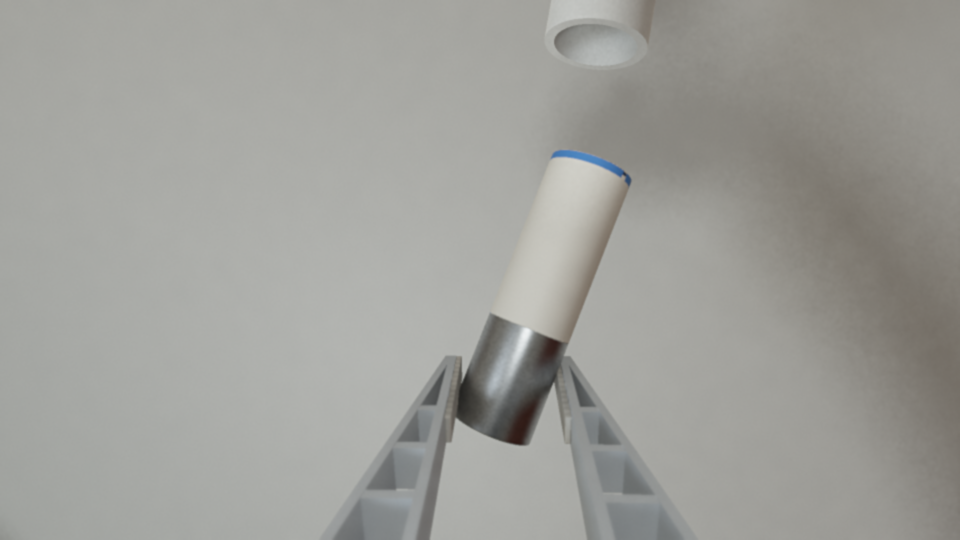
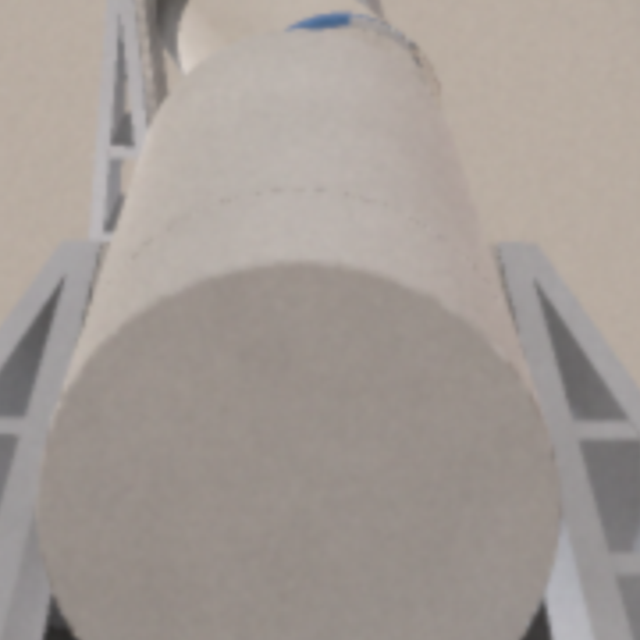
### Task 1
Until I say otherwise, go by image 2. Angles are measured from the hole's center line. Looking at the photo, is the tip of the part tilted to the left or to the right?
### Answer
To the right.
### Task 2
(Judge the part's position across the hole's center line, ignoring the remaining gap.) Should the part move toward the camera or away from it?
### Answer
toward
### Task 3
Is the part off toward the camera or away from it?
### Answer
away
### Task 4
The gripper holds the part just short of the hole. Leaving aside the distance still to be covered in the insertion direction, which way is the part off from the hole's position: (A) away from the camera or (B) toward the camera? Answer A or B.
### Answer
A
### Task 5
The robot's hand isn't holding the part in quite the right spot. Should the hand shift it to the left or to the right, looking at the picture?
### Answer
It should shift it to the left.
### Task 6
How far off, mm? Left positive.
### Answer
-4.1 mm
